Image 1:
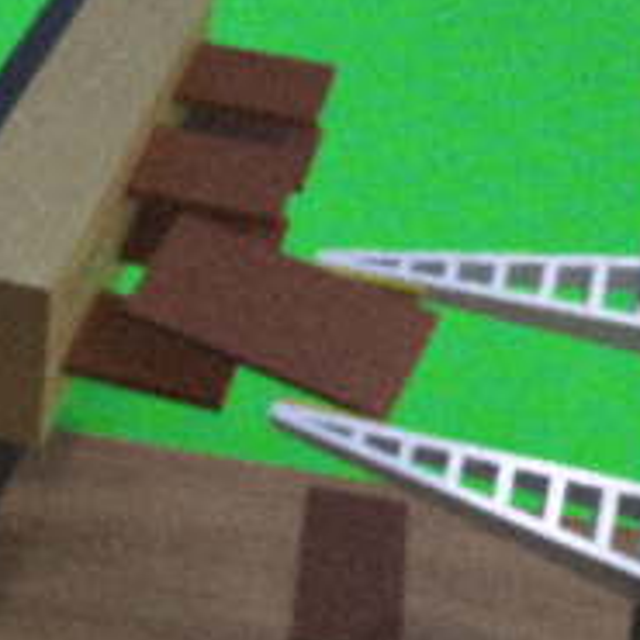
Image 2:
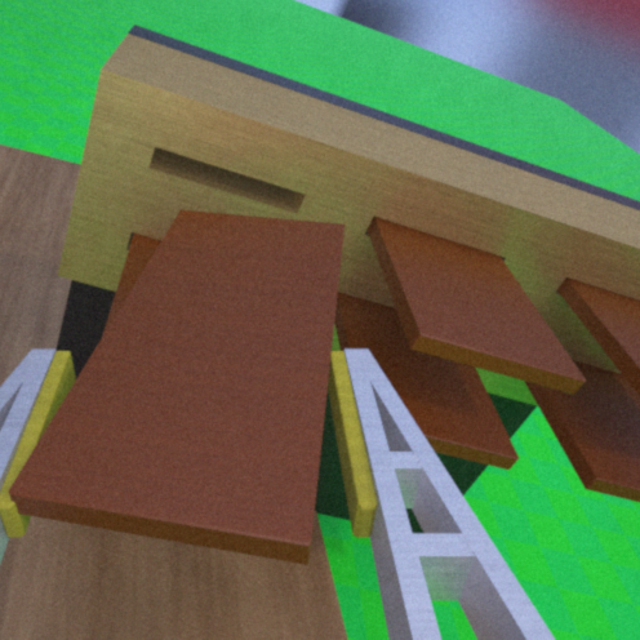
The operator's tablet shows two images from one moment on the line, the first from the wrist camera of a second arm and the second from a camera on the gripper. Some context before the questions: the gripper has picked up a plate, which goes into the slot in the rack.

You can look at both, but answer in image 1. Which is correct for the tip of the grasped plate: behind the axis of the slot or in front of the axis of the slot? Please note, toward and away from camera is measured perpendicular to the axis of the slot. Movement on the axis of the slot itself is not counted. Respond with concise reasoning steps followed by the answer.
Image 1: tip at [150, 262], slot at [86, 265]
Image 2: tip at [260, 224], slot at [228, 181]
Let g be the gap along the axis, d the offset away from image 1's camera, and s the offset downward in image 1
s ≈ -3.7 mm
In image 1 it looks 14.2 mm out along the axis: 0.98 g + 0.19 d = 14.2
In image 2 it looks 7.4 mm out along the axis: 0.41 g + 0.73 d + 0.54 s = 7.4
Solving: g = 13.5 mm, d = 5.3 mm
=> behind
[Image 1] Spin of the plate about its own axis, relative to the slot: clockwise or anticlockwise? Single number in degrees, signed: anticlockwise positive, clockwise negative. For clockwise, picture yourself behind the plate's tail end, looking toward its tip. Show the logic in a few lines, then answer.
Across its tip, its midline runs from [120, 311] to [180, 215]
Matched to the slot, that would run from [122, 297] to [178, 230]
So it's rolled about 19° anticlockwise
=> 19
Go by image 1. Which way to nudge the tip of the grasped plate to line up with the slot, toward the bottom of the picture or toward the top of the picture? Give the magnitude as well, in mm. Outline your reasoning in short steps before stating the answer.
Tip at [150, 262], slot at [86, 265]
Gap along the axis ≈ 13.4 mm
Pushed straight in, it lands at [94, 250]
Its miss has a component of 16.4 px toward the top of the picture
Scale that way ≈ 4.42 px/mm
Offset = 16.4 / 4.42 = 3.7 mm
=> 3.7 mm down
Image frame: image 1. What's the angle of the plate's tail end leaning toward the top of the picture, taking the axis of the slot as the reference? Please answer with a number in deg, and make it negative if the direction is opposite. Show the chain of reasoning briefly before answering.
Tip at [150, 262]
50 mm back along its center line: [358, 347]
If it were straight, that would be at [372, 313]
The difference has a component of 36.8 px toward the bottom of the picture
At about 4.65 px/mm, that's 36.8 / 4.65 = 7.9 mm
Its tail end leans asin(7.9 / 50) = 9° that way, so its tip points toward the top of the picture
=> -9
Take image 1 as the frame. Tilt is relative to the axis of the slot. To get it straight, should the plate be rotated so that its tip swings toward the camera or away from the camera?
Toward the camera
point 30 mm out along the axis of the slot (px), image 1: [216, 294]
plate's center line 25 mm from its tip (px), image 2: [233, 304]
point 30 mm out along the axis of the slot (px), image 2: [224, 261]
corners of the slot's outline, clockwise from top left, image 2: [154, 146], [305, 194], [297, 213], [149, 167]
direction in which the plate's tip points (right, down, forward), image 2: [0.19, -0.53, 0.83]
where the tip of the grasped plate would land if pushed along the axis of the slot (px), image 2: [259, 192]
